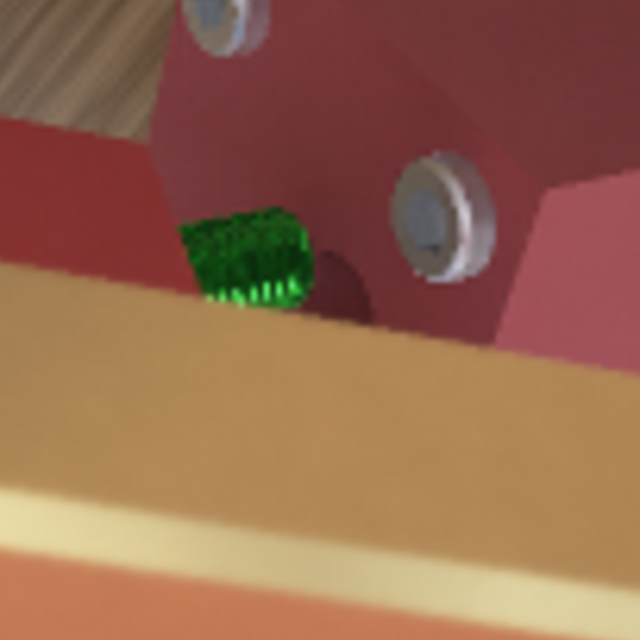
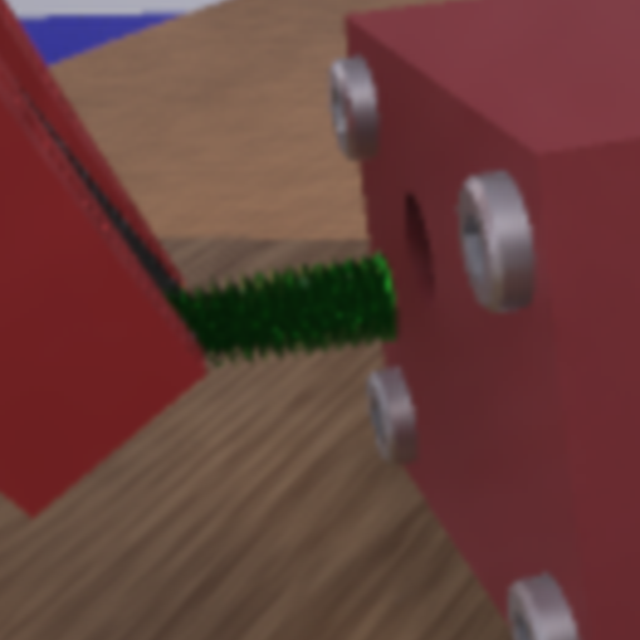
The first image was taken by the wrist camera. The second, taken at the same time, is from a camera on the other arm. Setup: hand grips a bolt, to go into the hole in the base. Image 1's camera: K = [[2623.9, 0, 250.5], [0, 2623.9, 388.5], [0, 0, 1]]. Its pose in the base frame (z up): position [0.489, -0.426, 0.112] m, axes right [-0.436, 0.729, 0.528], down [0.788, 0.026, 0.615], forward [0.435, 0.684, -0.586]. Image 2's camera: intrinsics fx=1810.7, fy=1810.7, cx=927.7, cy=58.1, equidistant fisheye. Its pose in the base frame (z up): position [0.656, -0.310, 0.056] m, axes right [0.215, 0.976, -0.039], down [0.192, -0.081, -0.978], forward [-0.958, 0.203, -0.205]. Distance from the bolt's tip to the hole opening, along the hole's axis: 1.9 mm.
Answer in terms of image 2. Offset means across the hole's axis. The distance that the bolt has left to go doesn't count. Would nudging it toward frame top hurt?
No

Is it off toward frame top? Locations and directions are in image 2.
No

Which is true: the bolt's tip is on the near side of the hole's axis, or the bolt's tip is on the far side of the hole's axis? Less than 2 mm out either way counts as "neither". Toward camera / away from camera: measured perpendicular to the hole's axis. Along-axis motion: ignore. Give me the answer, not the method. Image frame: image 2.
far side

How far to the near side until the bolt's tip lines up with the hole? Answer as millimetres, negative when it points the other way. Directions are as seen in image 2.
3

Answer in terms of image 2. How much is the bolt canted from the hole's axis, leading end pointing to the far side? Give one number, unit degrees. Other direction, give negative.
-2

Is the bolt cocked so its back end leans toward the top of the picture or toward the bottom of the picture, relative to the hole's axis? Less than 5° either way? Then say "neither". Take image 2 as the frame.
neither
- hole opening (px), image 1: [336, 312]
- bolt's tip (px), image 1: [286, 257]
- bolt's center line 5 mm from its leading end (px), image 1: [214, 271]
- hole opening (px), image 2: [418, 248]
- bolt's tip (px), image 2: [389, 296]
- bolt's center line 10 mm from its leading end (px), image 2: [233, 320]
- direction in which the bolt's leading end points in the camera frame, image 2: [0.89, -0.12, 0.44]
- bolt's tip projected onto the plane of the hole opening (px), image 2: [417, 291]
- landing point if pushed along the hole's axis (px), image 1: [312, 251]
